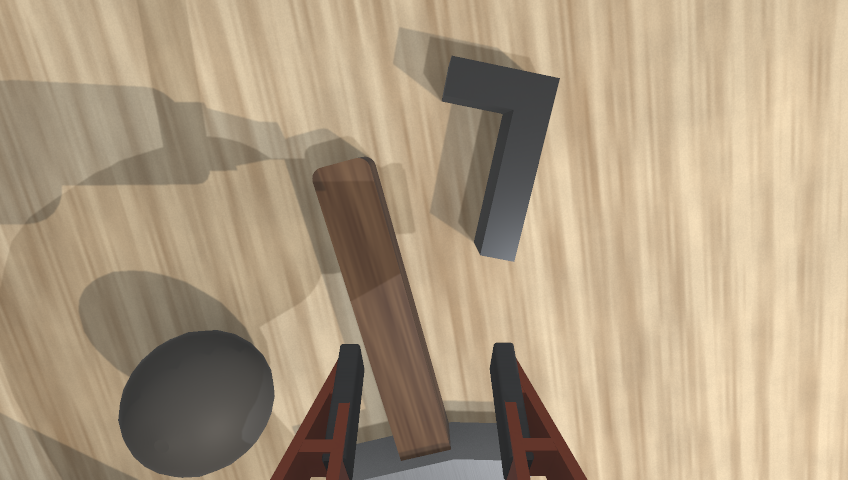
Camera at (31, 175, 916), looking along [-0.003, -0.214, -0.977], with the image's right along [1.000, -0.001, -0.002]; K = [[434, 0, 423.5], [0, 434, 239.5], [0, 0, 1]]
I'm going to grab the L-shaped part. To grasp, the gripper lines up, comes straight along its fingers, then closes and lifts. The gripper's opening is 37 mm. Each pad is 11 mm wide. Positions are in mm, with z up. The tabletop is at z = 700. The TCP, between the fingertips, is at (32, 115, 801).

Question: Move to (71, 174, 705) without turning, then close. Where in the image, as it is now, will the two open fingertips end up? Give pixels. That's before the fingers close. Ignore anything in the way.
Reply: (469, 145) and (547, 144)

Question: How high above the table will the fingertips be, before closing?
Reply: 5 mm

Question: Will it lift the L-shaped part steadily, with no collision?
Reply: Yes.

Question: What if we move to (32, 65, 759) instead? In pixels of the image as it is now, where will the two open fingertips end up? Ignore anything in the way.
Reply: (381, 420) and (471, 419)

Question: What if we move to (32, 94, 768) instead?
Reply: (376, 367) and (476, 366)

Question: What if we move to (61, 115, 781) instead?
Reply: (457, 328) and (569, 327)

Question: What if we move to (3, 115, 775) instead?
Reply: (289, 320) and (396, 319)

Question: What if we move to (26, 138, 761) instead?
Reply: (359, 247) and (460, 246)

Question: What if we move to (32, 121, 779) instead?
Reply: (371, 310) and (482, 309)

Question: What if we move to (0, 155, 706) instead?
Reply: (321, 187) and (397, 187)

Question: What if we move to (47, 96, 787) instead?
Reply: (414, 388) and (527, 388)
